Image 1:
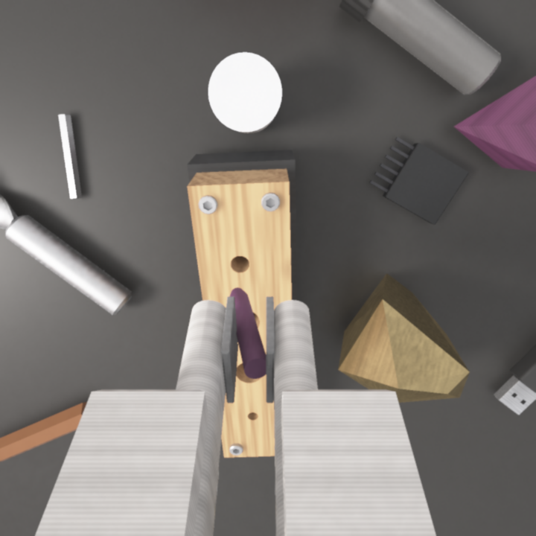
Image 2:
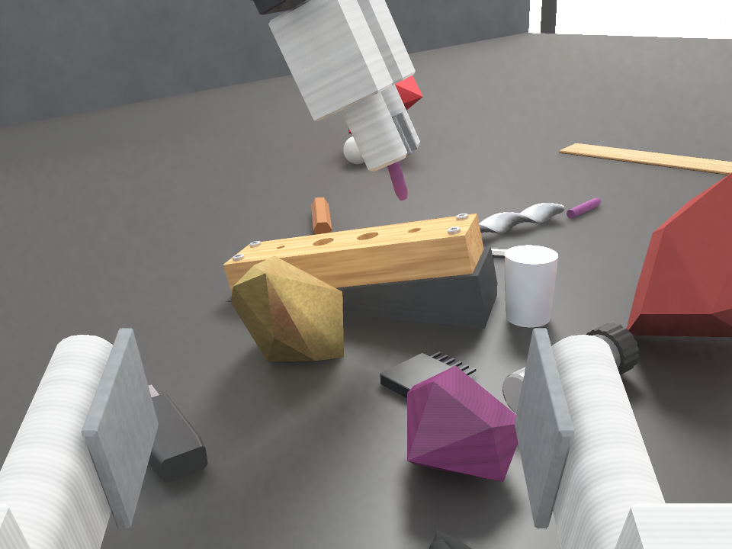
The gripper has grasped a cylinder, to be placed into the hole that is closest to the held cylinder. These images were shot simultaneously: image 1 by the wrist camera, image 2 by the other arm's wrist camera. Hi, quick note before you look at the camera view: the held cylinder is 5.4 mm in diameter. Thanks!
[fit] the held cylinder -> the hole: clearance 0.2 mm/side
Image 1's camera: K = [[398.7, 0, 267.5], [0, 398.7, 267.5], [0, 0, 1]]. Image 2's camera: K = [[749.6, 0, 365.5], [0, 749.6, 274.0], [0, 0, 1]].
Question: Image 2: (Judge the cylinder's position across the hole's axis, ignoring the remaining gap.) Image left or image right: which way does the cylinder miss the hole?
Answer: Image left
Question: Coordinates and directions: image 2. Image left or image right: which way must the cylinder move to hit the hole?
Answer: Image right
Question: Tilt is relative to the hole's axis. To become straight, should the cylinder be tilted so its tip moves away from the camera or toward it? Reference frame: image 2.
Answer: It should be tilted so its tip moves toward the camera.
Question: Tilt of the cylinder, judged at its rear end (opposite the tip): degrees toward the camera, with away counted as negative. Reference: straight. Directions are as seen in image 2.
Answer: 10.6°
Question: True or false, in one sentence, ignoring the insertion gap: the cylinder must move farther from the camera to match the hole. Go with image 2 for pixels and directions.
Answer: False, it must not move farther from the camera.
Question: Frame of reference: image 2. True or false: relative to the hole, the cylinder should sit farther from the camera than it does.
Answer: False
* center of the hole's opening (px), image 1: (240, 264)
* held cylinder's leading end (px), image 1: (237, 293)
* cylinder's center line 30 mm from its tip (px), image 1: (254, 360)
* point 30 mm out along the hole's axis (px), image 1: (232, 317)
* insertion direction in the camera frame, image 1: [0.00, -0.44, 0.90]
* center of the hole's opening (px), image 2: (414, 230)
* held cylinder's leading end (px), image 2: (403, 198)
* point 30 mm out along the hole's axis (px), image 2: (399, 162)
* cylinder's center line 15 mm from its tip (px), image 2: (394, 166)
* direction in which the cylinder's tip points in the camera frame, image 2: [0.28, 0.83, 0.48]
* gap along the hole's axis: 14.6 mm
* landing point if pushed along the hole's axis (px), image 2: (410, 230)
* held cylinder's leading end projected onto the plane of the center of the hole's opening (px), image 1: (240, 269)
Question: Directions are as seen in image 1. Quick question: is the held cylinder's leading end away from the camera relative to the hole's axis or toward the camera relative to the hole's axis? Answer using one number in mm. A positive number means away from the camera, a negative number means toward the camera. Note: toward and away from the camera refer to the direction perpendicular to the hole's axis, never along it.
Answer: 1.8
